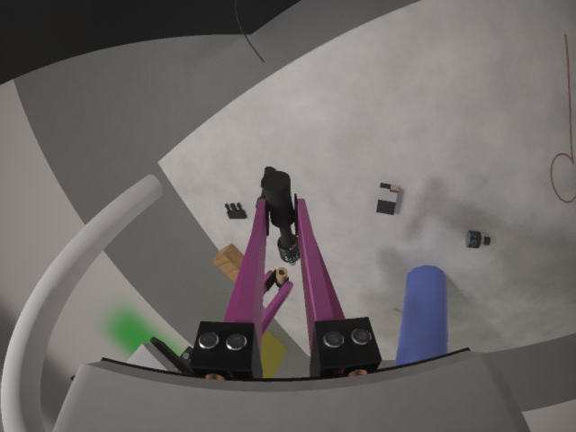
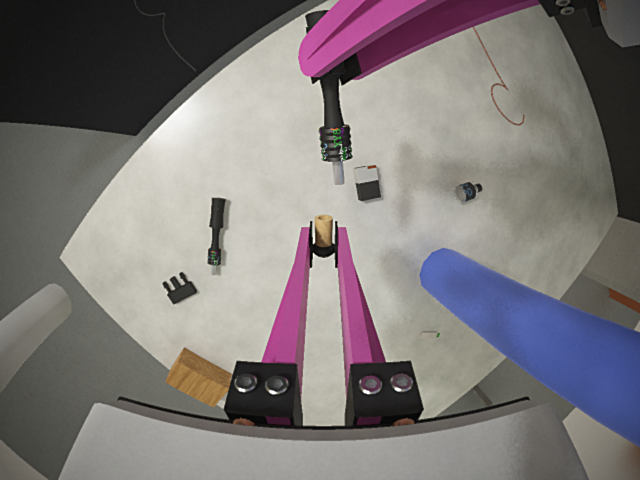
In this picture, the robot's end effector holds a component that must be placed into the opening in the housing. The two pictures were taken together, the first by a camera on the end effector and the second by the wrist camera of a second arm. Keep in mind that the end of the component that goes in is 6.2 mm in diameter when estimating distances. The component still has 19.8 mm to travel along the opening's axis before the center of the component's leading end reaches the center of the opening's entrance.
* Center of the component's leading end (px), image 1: (292, 263)
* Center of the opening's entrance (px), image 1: (281, 272)
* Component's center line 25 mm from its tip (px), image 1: (289, 247)
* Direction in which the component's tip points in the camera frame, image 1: [0.11, 0.65, 0.76]
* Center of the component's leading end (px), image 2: (339, 183)
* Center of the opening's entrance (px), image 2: (323, 217)
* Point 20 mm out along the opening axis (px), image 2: (323, 184)
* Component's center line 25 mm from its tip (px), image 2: (335, 140)
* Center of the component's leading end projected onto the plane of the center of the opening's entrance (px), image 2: (338, 215)
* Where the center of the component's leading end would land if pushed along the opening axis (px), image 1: (292, 273)
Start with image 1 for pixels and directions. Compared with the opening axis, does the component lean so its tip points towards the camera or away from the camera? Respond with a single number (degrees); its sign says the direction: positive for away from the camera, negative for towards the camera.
0
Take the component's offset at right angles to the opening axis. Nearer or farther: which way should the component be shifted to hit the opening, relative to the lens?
Farther
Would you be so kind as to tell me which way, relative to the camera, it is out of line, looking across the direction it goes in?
Toward the camera
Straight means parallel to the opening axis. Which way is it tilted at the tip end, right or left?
right
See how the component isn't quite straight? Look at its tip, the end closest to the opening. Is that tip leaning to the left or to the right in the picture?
Right
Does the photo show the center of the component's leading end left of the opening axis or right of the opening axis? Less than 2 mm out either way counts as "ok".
Right
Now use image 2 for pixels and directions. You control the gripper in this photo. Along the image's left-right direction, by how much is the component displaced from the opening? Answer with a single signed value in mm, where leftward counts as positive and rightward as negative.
-8.9 mm
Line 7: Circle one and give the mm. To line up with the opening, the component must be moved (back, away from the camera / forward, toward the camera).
Forward, toward the camera, 4.1 mm
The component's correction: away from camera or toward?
Toward the camera.
